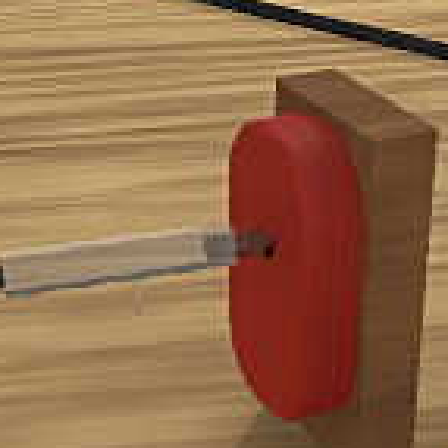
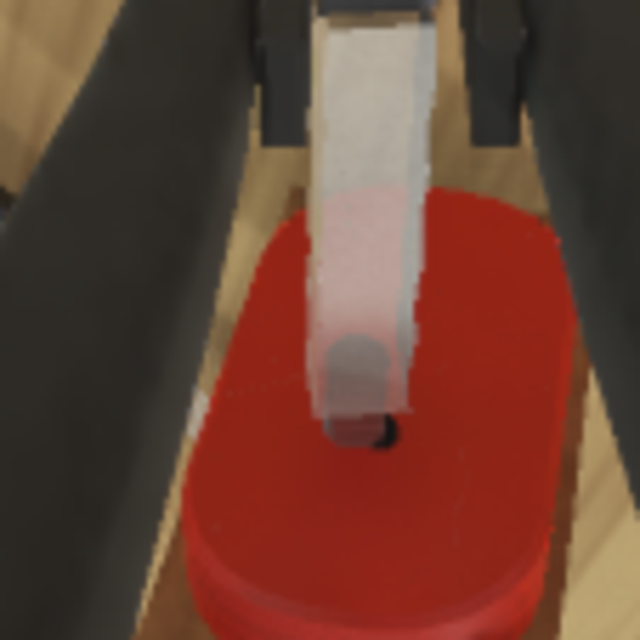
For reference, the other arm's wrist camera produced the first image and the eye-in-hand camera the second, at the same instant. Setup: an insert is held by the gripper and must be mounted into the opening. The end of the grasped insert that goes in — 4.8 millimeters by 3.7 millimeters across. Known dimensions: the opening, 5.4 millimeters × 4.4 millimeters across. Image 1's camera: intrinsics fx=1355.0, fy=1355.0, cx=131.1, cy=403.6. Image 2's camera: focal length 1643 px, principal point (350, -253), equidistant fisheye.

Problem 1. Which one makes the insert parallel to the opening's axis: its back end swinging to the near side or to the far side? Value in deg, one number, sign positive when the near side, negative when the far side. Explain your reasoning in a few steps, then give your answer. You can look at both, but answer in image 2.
If it were straight, the insert would be seen about 41° from end-on
It's seen about 37° from end-on
Its back end leans 41 - 37 = 4° to the near side, so its leading end points to the far side
=> -4
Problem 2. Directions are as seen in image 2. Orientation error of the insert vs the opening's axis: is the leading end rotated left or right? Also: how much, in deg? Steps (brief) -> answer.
Leading end at (353, 439)
30 mm back along its center line: (367, 165)
If it were straight, that would be at (354, 147)
The difference has a component of 13.1 px right
At about 15.03 px/mm, that's 13.1 / 15.03 = 0.9 mm
Its back end leans asin(0.9 / 30) = 2° that way, so its leading end points left
=> Left, 2°
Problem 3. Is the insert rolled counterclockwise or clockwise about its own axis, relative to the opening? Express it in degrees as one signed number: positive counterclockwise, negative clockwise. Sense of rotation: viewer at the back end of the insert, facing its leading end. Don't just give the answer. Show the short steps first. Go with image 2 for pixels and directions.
Across its leading end, its midline runs from (334, 440) to (372, 437)
Matched to the opening, that would run from (334, 435) to (372, 442)
So it's rolled about 18° counterclockwise
=> 18
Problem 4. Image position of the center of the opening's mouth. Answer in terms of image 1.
(266, 242)
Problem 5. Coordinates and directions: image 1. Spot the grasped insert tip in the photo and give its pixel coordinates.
(267, 238)
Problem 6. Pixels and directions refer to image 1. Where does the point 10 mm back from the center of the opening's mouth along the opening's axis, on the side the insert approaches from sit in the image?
(209, 254)
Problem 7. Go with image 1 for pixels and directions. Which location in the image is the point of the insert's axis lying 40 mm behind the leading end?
(24, 272)
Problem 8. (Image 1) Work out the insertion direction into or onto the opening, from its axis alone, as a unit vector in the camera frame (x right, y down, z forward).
[0.93, -0.23, 0.29]
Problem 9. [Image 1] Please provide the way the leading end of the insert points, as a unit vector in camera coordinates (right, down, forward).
[0.94, -0.16, 0.29]
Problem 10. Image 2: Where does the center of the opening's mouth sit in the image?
(365, 432)
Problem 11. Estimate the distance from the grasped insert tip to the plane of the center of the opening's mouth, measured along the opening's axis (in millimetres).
0.2 mm
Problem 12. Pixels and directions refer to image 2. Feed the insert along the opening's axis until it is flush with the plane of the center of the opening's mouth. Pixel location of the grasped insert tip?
(353, 440)
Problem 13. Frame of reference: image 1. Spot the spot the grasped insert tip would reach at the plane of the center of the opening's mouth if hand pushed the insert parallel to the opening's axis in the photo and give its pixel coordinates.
(268, 237)
